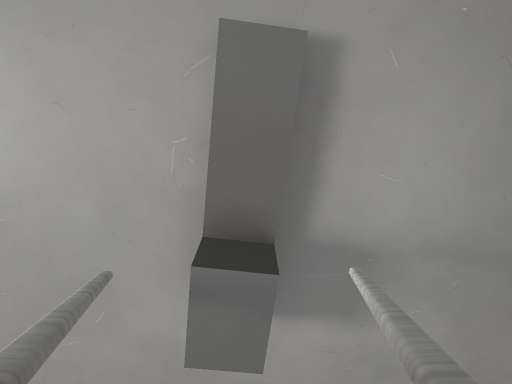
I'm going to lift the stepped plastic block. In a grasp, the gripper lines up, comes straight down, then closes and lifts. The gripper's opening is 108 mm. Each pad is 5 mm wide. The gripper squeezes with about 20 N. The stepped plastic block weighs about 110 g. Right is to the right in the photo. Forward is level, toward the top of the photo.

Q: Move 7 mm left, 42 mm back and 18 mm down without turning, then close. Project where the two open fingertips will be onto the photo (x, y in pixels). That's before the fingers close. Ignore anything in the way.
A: (126, 322) and (318, 318)

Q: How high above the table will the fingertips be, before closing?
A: 14 mm

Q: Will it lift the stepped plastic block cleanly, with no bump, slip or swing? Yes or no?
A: Yes
